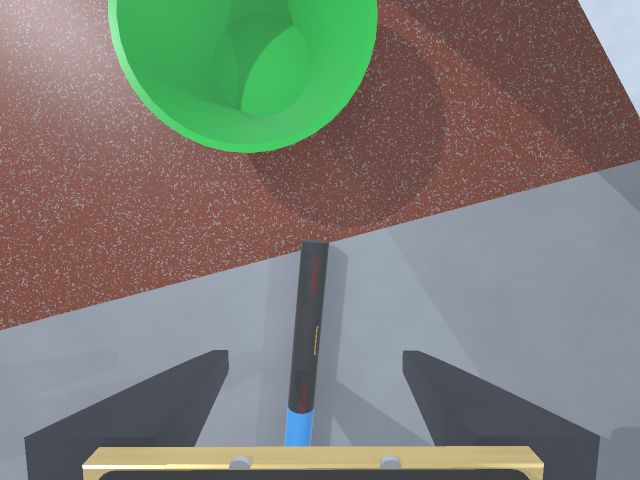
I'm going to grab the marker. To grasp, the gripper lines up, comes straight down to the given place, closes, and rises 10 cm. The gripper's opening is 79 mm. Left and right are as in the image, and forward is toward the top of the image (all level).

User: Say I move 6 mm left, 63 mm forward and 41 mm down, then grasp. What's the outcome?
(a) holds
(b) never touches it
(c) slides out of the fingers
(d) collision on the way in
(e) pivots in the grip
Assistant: b

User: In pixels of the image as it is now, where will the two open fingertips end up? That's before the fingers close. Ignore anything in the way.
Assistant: (236, 217) and (373, 218)

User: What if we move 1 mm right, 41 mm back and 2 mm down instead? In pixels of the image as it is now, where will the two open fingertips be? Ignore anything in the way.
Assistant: (235, 440) and (401, 439)

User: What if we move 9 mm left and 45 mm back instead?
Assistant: (211, 451) and (379, 451)

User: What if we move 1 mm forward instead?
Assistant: (228, 358) and (402, 358)
